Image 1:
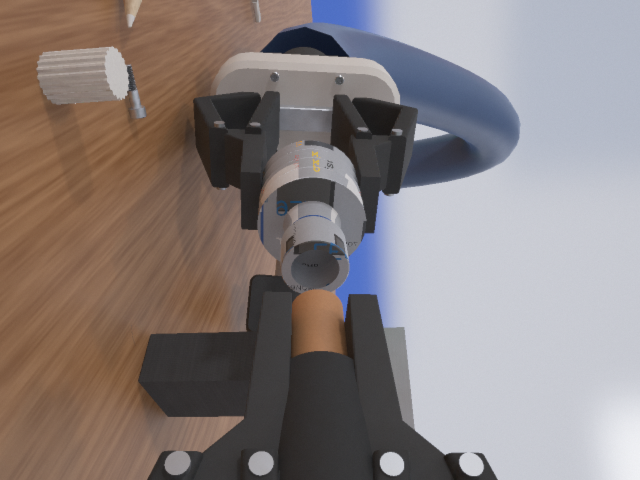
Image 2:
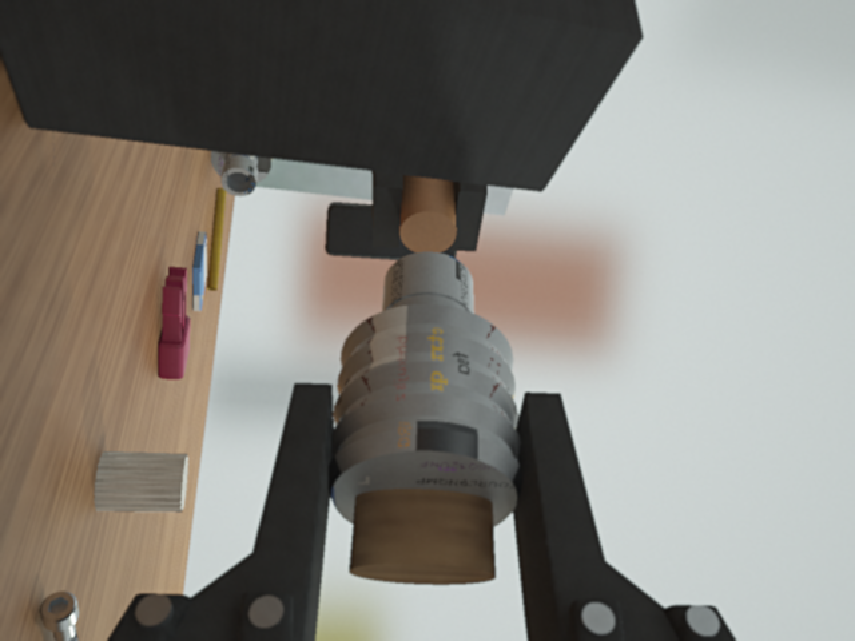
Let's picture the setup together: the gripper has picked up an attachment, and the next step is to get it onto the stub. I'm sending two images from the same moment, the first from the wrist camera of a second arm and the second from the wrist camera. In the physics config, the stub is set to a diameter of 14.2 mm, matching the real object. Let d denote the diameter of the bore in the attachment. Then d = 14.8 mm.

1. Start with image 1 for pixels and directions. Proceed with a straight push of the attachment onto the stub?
Yes. It's lined up and straight, so guide it straight on.
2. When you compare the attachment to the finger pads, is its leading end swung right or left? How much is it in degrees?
1° right
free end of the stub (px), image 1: (317, 309)
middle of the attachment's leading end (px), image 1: (315, 269)
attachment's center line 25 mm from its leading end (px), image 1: (312, 225)
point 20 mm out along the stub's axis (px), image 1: (315, 266)
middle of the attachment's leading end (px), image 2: (428, 284)
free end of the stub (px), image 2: (428, 233)
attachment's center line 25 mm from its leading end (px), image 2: (426, 365)
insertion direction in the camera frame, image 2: [-0.01, -0.73, 0.68]
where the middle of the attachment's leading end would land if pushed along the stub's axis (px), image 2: (427, 233)
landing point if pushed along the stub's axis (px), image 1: (316, 309)
